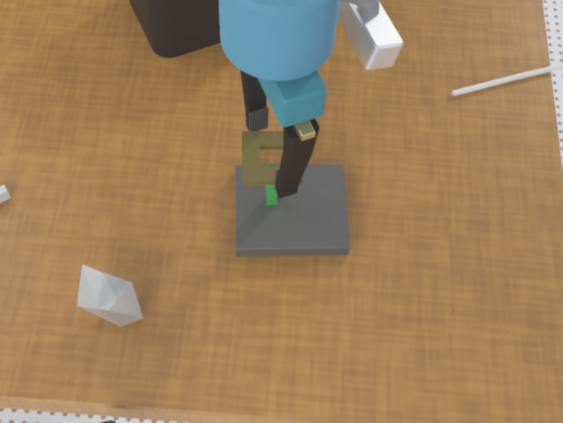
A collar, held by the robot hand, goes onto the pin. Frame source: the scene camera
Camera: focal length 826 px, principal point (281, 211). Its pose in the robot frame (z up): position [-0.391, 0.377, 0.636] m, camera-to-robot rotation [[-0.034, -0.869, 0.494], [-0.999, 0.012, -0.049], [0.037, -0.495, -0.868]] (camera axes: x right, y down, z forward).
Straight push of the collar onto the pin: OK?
Yes. It's lined up and straight, so slide it straight on.

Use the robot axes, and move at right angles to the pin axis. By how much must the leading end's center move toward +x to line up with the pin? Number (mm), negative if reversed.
-2

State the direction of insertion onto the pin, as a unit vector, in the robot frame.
[0.00, 0.00, -1.00]

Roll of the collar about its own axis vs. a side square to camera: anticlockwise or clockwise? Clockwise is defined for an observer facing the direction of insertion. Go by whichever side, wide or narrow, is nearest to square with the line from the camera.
Anticlockwise

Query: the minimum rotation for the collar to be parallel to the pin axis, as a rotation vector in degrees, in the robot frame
[0, 0, 0]

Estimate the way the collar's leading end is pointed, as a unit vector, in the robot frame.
[0.00, 0.00, -1.00]

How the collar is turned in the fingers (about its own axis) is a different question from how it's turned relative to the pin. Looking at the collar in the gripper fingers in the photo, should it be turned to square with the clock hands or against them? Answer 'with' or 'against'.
against

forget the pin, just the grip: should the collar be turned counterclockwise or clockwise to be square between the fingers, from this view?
counterclockwise
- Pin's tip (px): (272, 167)
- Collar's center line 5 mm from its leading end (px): (272, 156)
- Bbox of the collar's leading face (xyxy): [241, 135, 302, 185]
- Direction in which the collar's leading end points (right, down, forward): [-0.04, 0.50, 0.87]
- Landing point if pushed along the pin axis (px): (271, 165)
